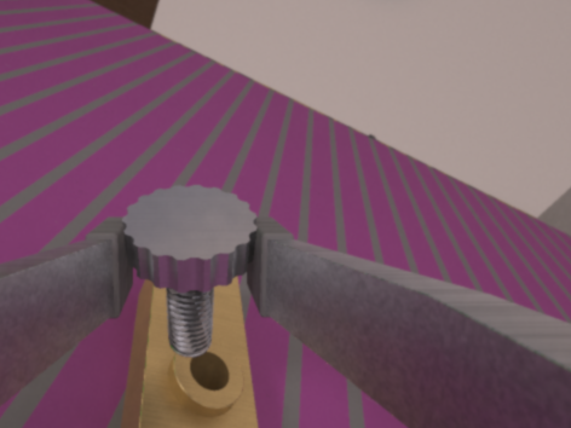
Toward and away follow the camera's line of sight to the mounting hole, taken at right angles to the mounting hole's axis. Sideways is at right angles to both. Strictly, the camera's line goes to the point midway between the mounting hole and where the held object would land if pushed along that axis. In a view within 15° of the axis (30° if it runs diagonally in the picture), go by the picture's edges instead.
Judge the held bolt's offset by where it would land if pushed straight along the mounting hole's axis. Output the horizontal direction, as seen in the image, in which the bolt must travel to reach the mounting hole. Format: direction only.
right
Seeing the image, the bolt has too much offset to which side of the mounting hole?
The left
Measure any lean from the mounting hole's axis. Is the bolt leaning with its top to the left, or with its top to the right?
Top to the left
